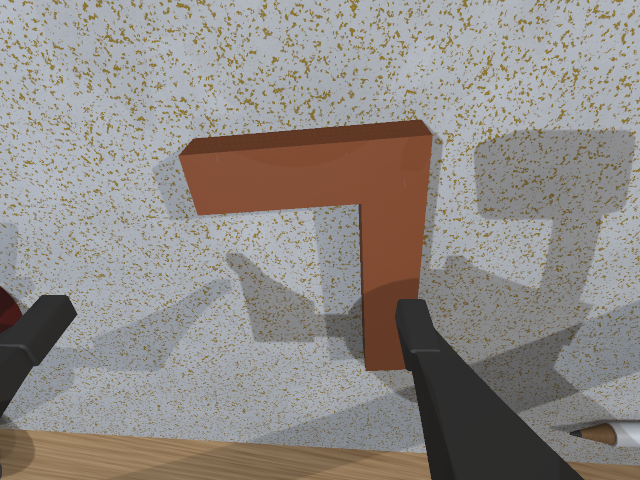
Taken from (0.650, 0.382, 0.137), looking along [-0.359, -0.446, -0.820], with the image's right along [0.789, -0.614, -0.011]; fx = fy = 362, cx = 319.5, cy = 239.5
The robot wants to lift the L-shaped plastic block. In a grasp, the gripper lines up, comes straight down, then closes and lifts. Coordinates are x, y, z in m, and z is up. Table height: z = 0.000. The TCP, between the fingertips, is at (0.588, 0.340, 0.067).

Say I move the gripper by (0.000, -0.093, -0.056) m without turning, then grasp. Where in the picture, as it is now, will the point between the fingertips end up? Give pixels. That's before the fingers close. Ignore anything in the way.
(386, 330)

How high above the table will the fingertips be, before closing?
0.011 m

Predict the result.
It's held firmly, and lifts cleanly.
